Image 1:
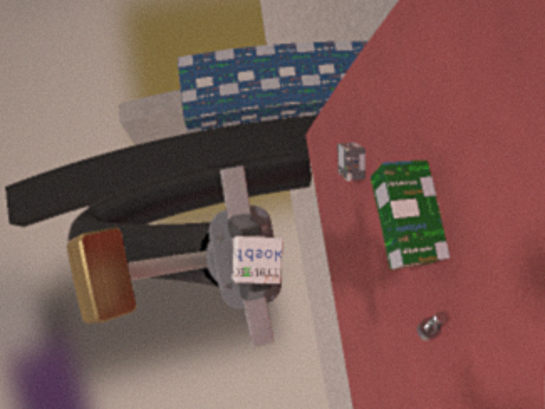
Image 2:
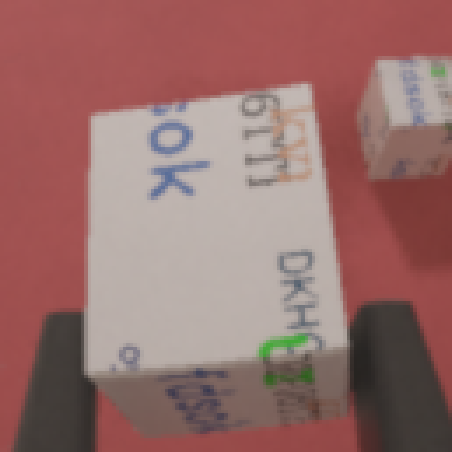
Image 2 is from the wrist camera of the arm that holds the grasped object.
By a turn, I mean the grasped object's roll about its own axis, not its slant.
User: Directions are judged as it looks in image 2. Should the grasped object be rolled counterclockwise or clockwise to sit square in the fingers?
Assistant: clockwise
